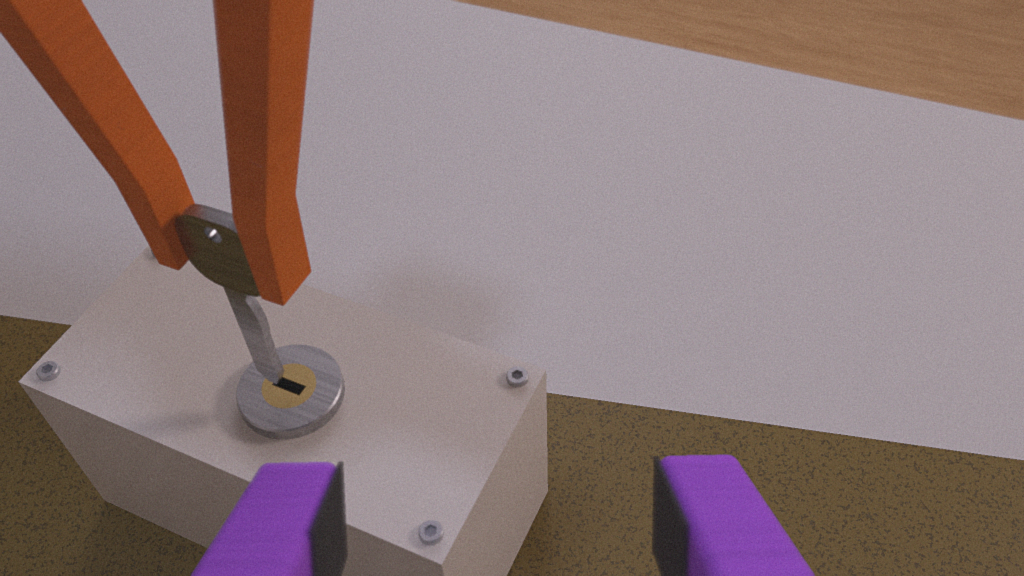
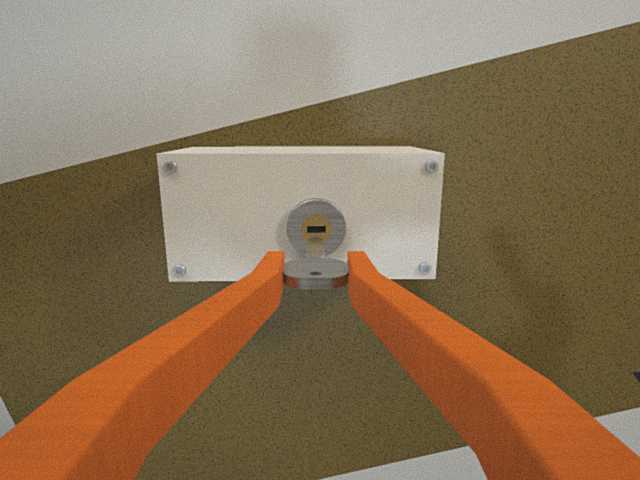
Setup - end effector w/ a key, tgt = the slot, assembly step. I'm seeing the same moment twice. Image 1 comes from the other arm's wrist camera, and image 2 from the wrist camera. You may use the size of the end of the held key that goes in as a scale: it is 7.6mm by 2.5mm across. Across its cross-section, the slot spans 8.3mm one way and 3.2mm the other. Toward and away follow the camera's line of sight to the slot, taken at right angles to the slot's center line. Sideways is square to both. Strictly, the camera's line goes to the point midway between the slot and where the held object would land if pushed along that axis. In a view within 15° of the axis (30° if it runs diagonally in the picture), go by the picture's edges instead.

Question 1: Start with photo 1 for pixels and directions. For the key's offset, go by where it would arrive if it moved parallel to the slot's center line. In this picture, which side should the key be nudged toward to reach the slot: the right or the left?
It should be nudged toward the right.

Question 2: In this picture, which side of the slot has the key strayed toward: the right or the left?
It has strayed toward the left.

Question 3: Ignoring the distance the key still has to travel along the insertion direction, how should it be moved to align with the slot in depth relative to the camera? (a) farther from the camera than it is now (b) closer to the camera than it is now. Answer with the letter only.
a

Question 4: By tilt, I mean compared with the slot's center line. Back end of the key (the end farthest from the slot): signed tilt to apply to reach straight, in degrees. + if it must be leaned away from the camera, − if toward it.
-2°

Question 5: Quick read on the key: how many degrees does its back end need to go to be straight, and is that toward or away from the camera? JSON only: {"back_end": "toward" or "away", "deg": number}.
{"back_end": "toward", "deg": 2}

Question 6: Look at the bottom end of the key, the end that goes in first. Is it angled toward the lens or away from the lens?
toward
